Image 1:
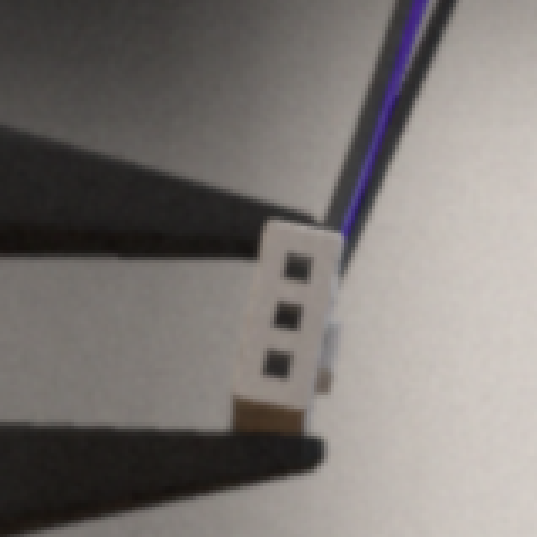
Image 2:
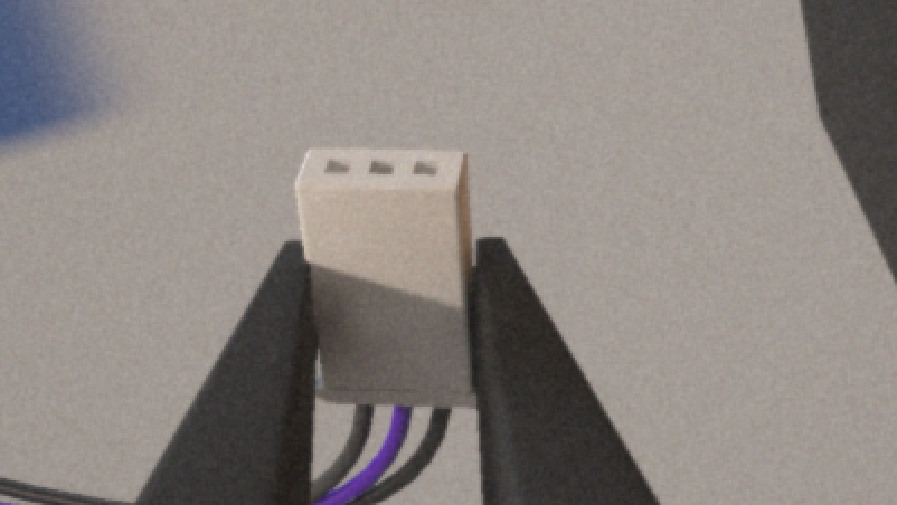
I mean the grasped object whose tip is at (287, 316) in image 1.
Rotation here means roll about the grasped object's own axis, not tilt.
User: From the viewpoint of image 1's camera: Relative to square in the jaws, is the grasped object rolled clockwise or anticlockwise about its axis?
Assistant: Clockwise
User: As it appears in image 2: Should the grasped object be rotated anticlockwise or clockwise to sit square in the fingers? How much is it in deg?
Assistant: Anticlockwise, 9°
